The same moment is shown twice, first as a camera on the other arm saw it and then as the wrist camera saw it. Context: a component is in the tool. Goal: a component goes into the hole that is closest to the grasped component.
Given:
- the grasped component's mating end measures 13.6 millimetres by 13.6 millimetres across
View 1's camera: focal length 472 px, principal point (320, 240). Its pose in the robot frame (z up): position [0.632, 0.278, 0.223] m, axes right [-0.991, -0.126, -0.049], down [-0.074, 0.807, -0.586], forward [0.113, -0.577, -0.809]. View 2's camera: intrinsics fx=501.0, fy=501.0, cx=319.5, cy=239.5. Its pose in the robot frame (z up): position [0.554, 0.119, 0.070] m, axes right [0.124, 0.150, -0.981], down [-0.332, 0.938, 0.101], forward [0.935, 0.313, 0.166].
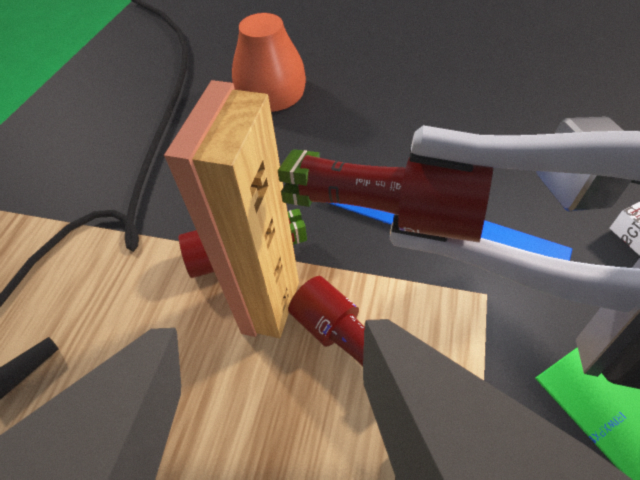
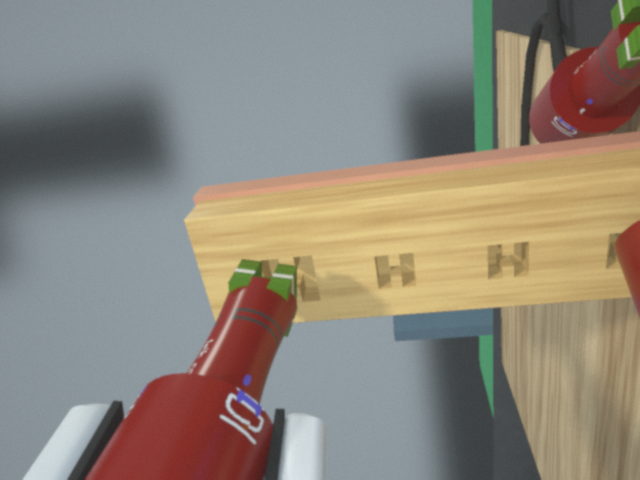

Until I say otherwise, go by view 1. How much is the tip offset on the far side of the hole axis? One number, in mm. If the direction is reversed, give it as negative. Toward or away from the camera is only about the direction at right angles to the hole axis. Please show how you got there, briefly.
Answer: View 1: tip at (286, 175), hole at (259, 186)
View 2: tip at (270, 284), hole at (290, 280)
Let g be the gap along the axis, d the offset away from view 1's camera, and s the offset downward in view 1
s ≈ -5.4 mm
In view 1 it looks 8.8 mm out along the axis: 0.95 g + 0.33 d + 0.01 s = 8.8
In view 2 it looks 2.2 mm out along the axis: 0.54 g - 0.77 d + 0.34 s = 2.2
Solving: g = 9.0 mm, d = 1.0 mm
=> 1.0
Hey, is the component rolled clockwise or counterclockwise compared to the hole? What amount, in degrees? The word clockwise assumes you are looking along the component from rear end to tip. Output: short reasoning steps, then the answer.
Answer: Across its tip, its midline runs from (284, 160) to (289, 190)
Matched to the hole, that would run from (283, 162) to (290, 188)
So it's rolled about 12° clockwise
=> clockwise, 12°
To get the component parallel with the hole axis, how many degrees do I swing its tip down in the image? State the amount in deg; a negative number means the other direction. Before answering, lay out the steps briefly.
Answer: Tip at (286, 175)
50 mm back along its center line: (430, 195)
If it were straight, that would be at (430, 198)
The difference has a component of 2.9 px up in the image
At about 3.1 px/mm, that's 2.9 / 3.1 = 0.9 mm
Its rear end leans asin(0.9 / 50) = 1° that way, so its tip points down in the image
=> -1
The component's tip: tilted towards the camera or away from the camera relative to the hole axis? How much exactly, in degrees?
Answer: away, 6°
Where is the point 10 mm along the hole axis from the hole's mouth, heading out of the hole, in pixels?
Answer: (286, 191)
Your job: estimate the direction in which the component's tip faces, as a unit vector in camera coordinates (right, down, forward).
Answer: [-0.94, -0.17, 0.29]
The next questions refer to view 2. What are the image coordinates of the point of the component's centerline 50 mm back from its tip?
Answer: (187, 464)
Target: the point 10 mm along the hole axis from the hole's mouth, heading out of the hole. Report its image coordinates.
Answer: (284, 301)
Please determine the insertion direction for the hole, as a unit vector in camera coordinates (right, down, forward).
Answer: [0.10, -0.45, 0.89]
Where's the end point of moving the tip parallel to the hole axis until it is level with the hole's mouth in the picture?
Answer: (277, 266)
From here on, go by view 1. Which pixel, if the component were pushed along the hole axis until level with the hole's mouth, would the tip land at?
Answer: (262, 172)
